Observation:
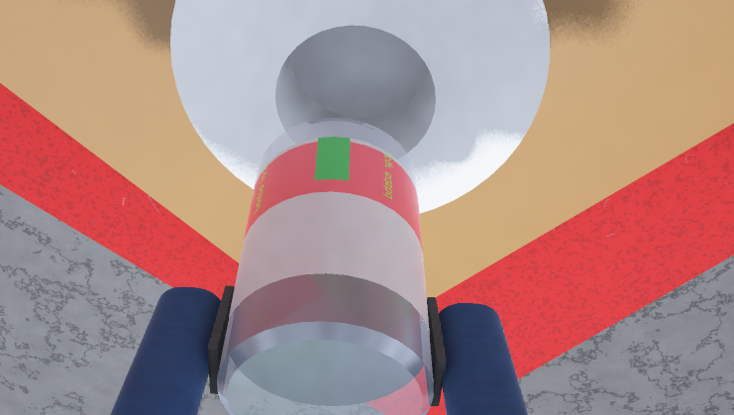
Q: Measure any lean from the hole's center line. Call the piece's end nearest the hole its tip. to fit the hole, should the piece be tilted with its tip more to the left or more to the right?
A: right

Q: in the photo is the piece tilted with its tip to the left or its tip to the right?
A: left

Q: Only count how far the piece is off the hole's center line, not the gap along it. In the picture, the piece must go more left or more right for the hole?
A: More right

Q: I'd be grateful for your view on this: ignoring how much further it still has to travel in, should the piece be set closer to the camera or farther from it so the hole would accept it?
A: closer

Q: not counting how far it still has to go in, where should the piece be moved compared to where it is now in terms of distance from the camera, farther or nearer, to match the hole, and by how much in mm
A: nearer, 9 mm

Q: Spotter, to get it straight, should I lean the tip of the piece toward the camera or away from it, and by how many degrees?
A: Away from the camera, 2°

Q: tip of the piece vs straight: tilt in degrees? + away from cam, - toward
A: -2°

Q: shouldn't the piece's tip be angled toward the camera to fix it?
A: no
